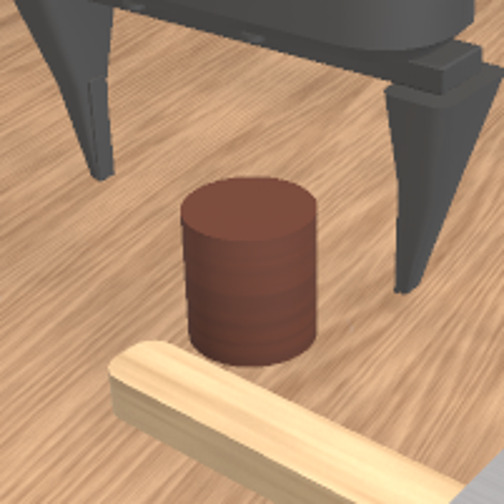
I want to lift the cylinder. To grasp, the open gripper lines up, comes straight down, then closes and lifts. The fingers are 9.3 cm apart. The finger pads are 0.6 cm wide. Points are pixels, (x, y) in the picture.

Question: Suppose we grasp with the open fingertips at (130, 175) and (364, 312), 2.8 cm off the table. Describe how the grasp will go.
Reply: It's held firmly, and lifts cleanly.
